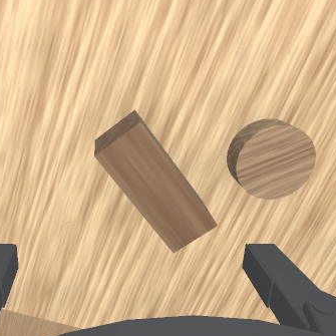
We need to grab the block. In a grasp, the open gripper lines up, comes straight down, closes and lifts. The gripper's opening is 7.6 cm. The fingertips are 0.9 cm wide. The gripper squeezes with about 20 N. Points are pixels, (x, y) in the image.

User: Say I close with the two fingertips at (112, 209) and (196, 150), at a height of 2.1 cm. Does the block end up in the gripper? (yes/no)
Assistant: yes
